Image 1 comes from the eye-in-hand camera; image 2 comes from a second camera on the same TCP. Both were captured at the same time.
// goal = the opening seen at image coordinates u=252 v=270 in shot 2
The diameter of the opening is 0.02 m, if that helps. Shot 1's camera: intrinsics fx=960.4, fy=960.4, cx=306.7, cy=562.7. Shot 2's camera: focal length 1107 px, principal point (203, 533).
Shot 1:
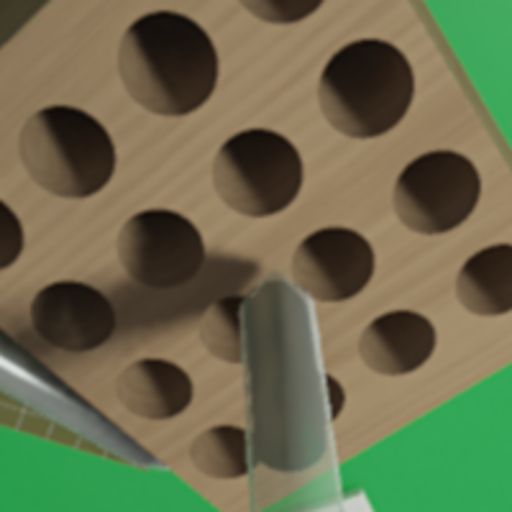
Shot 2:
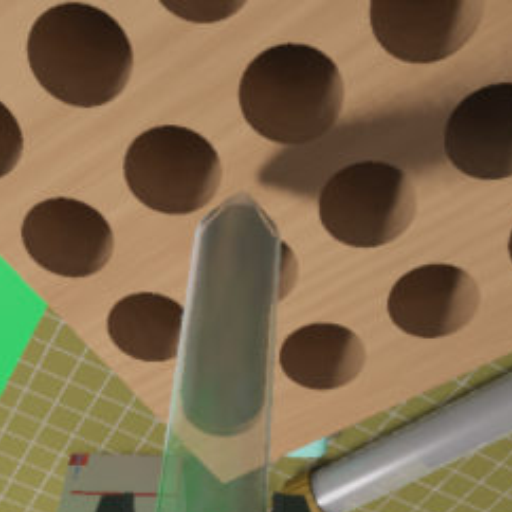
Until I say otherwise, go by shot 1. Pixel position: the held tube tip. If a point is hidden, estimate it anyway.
(273, 277)
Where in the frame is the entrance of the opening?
(257, 174)
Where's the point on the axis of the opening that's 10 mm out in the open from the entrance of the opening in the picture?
(260, 196)
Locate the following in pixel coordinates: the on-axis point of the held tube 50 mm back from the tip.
(287, 417)
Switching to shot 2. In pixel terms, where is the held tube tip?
(241, 200)
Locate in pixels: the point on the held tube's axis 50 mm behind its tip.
(225, 362)
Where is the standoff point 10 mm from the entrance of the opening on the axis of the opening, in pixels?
(250, 298)
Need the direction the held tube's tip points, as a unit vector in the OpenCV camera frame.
[0.08, -0.75, 0.66]
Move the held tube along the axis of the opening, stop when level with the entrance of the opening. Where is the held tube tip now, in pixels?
(243, 182)
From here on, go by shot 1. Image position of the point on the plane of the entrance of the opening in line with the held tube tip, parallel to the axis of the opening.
(272, 261)
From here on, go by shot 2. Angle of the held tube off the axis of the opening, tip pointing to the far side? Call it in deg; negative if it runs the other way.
0
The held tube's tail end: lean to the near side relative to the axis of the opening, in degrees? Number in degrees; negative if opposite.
0
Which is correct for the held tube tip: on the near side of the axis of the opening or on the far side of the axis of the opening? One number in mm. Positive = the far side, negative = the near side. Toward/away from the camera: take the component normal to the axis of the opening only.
-21.0
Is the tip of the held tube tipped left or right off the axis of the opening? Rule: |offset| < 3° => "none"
none
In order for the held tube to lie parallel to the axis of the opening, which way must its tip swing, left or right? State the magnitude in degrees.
0°
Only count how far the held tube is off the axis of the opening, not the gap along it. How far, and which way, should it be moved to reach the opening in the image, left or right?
3.5 mm right
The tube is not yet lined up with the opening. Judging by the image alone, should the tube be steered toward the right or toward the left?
Toward the right
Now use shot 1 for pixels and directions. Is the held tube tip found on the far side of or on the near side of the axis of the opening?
far side
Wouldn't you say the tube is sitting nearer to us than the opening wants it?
No
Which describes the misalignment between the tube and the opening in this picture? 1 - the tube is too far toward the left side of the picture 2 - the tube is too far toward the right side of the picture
2
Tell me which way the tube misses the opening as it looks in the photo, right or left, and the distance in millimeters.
Right, 1.3 millimeters
